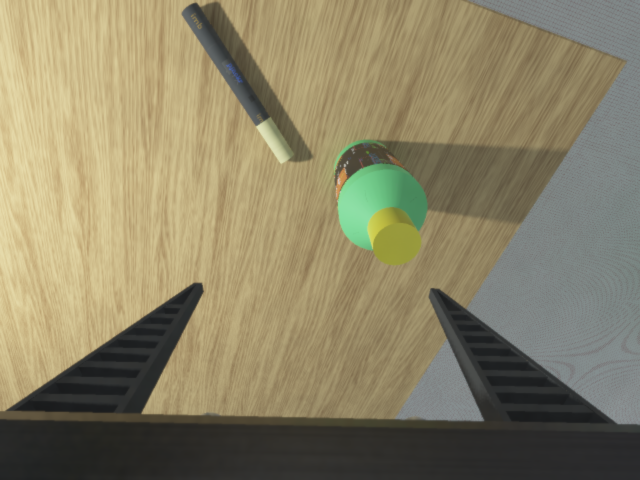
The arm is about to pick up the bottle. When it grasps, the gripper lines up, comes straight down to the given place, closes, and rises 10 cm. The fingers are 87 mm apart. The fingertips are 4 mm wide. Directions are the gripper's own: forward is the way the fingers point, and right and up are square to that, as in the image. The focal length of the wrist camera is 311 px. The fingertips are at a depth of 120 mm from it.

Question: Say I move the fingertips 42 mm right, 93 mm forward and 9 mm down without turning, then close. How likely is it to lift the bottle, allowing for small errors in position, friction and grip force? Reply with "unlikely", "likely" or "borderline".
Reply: likely

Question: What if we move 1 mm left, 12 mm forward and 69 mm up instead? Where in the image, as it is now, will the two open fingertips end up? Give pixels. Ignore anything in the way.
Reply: (180, 86) and (456, 93)

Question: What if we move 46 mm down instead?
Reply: (218, 370) and (410, 374)

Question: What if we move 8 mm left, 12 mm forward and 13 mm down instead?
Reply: (197, 294) and (396, 299)
